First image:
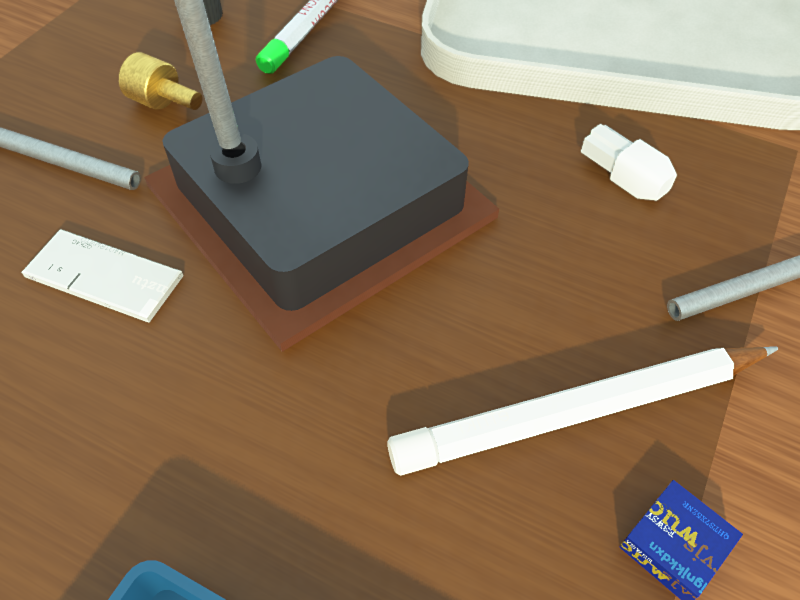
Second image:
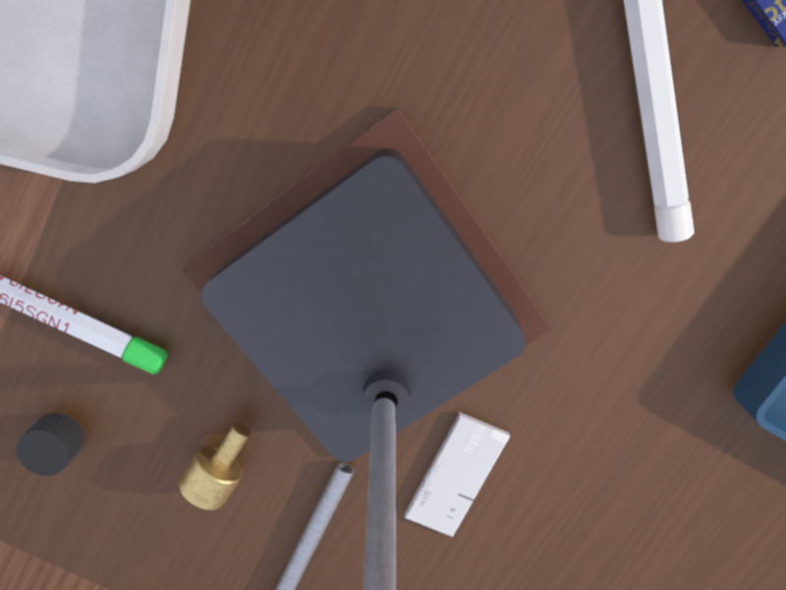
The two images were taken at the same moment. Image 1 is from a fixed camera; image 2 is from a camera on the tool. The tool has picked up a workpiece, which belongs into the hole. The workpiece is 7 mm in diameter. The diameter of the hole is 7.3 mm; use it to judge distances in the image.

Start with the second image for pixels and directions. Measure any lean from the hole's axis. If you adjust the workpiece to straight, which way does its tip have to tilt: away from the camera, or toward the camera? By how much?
Away from the camera, 2 degrees
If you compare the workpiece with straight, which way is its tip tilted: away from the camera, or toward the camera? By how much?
Toward the camera, 2 degrees
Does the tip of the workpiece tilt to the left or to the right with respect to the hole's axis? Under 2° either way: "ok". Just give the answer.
ok
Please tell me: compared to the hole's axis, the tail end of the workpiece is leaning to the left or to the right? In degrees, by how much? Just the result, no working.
1° right
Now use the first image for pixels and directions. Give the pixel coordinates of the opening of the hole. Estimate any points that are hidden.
[233, 149]
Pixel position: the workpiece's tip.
[230, 141]
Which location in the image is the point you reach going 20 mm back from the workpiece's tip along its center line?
[214, 90]
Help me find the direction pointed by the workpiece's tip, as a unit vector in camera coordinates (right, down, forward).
[0.03, 0.56, 0.82]
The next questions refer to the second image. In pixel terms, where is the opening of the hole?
[385, 402]
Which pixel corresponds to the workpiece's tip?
[383, 408]
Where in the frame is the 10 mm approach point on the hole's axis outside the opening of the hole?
[384, 417]
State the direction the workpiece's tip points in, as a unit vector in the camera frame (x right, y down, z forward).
[0.00, -0.35, 0.94]
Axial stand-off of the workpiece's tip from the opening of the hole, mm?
2.9 mm
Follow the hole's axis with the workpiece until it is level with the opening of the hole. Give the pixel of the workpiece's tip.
[384, 404]
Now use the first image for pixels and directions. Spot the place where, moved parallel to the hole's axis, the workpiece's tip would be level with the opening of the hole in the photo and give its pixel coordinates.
[231, 148]
